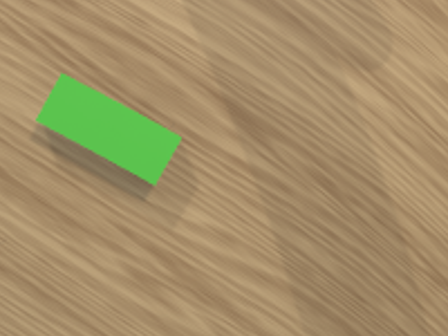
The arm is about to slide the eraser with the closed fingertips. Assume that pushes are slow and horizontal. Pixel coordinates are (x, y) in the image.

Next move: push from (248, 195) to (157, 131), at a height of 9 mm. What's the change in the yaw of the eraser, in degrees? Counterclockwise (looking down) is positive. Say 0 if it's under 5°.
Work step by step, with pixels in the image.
In the image, it goes mostly left.
The center of mass is at (109, 129).
The push's line passes above the center of mass.
Pushing left, above the center of mass, turns it counterclockwise.
Answer: 12
